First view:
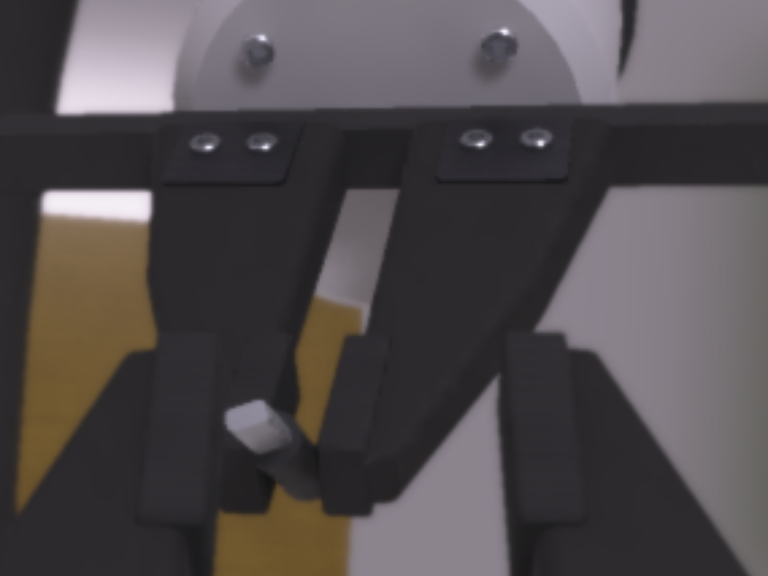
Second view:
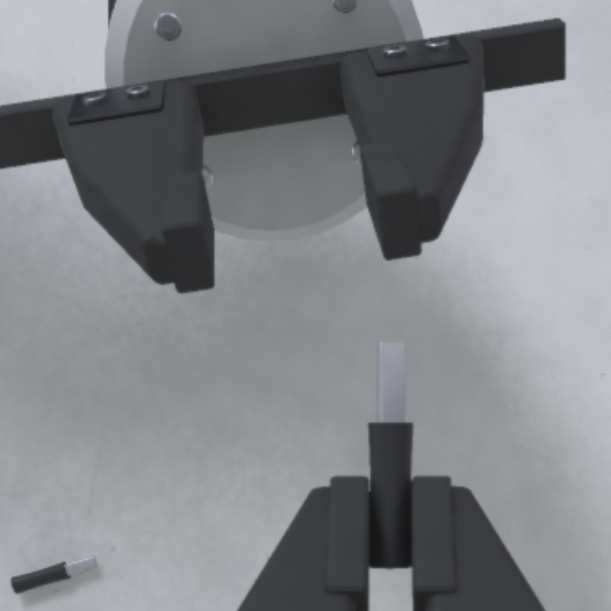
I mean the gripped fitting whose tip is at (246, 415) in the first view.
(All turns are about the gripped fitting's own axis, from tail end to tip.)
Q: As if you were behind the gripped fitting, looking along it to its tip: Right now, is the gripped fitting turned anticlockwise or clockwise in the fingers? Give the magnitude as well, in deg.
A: Clockwise, 20°
